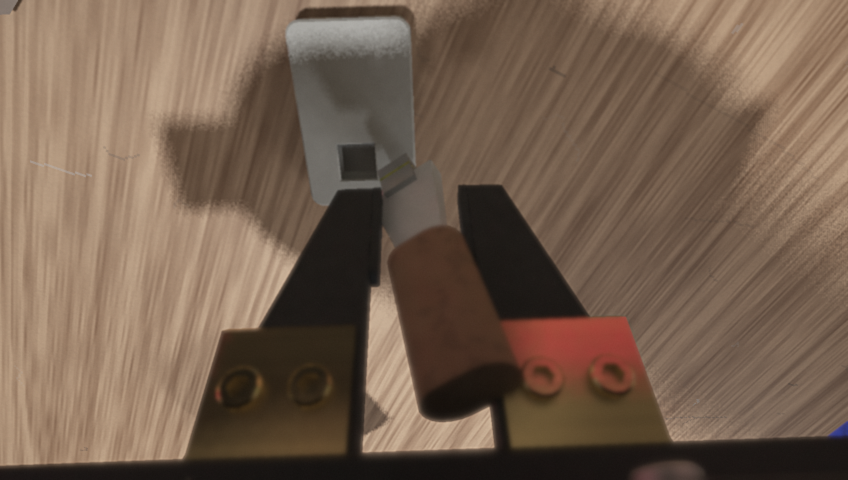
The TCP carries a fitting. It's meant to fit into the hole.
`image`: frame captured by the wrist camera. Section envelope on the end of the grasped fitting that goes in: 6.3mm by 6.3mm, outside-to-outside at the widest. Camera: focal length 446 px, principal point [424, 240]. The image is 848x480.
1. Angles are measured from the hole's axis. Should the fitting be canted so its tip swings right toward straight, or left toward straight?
Right

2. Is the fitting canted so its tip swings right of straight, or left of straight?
Left

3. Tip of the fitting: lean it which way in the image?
Right

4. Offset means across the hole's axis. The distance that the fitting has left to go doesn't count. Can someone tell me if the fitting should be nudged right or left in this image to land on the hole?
It should be nudged left.

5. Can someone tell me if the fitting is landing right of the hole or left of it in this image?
It's landing right of it.

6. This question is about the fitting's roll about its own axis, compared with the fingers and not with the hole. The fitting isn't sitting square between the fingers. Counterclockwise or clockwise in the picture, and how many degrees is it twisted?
Counterclockwise, 29°

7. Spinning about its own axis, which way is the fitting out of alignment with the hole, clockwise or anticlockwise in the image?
It's out anticlockwise.

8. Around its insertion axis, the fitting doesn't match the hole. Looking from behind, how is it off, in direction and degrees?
Counter-clockwise by 30°

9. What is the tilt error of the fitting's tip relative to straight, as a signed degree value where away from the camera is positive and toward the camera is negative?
-8°

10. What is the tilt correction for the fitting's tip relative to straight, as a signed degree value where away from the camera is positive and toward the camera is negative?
+8°
